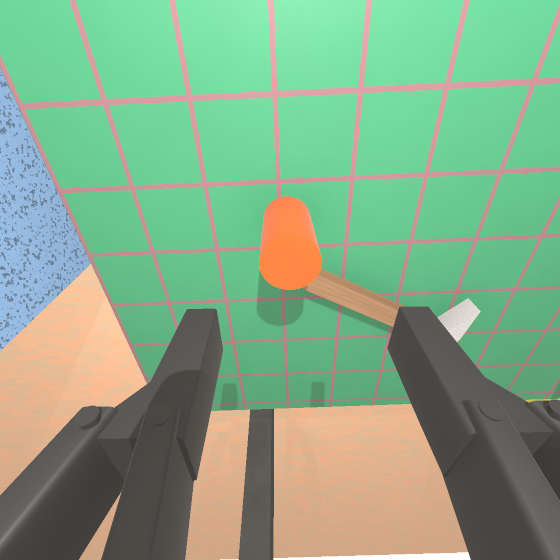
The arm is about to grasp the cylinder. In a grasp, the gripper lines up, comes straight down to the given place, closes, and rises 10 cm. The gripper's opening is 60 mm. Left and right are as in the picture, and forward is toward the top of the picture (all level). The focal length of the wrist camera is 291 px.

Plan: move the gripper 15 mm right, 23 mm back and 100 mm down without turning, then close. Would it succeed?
No
